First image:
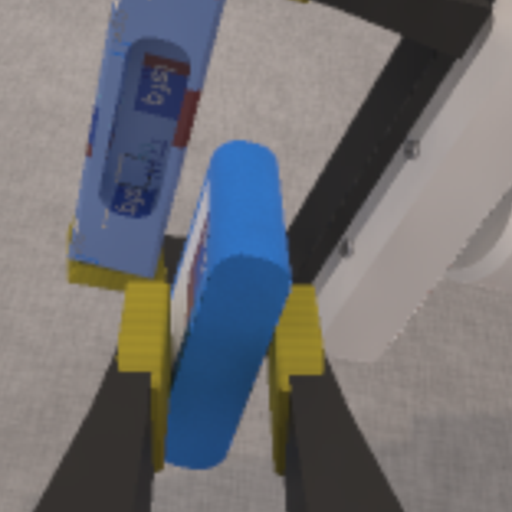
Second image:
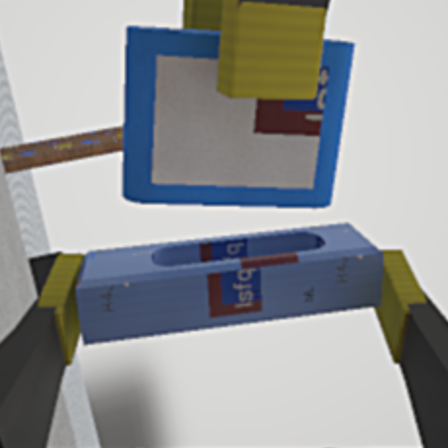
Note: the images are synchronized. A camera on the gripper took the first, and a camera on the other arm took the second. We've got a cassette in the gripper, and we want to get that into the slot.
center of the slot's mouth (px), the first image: (142,134)
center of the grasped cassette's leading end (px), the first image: (219,242)
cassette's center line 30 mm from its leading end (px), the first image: (218,341)
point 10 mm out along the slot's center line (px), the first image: (133,160)
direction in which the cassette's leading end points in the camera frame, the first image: [0.04, -0.47, 0.88]
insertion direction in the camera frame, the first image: [0.13, -0.55, 0.82]
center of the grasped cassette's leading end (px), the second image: (227,196)
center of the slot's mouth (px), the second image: (238,248)
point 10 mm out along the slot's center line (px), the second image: (237,215)
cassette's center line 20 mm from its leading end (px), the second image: (235,113)
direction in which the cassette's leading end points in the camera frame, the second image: [-0.07, 0.96, 0.28]
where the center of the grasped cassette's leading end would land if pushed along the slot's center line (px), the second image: (232,285)
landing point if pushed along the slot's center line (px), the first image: (229,176)
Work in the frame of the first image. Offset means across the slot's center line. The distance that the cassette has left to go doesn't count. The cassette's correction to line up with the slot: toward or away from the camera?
Toward
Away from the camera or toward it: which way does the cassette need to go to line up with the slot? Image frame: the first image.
toward
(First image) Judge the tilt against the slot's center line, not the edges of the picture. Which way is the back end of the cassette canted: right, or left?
It's canted right.
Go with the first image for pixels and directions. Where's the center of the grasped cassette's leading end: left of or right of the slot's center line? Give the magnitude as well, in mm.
right, 22 mm
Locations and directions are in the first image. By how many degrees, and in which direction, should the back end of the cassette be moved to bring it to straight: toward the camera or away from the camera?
7°, away from the camera
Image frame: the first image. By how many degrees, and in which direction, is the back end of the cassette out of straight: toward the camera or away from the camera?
7°, toward the camera
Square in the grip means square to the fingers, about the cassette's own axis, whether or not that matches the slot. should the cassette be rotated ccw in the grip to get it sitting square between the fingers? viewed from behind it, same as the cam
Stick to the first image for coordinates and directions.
yes
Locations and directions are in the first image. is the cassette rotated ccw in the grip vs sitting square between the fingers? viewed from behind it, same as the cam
no
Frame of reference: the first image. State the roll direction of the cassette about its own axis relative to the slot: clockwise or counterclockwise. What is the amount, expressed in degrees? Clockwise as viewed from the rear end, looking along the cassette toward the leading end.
clockwise, 1°
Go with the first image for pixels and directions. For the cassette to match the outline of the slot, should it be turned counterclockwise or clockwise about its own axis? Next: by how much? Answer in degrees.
counterclockwise, 1°
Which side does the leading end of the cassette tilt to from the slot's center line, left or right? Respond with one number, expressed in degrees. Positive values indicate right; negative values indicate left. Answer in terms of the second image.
-8
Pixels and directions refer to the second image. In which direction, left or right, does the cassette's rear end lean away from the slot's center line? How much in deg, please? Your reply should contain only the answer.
right, 8°
